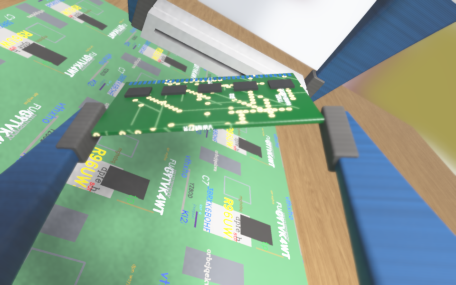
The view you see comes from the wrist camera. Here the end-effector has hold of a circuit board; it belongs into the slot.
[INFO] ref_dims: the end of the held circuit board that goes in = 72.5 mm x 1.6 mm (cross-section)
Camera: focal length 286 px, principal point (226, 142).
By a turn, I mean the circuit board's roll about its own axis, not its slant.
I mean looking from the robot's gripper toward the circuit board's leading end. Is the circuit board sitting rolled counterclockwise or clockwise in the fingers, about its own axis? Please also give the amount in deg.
Counterclockwise, 1 degree

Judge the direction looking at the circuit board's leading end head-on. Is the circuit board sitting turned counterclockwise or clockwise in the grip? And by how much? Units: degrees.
Clockwise, 1 degree

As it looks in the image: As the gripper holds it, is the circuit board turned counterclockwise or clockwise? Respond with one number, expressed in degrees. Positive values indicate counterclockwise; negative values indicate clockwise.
1
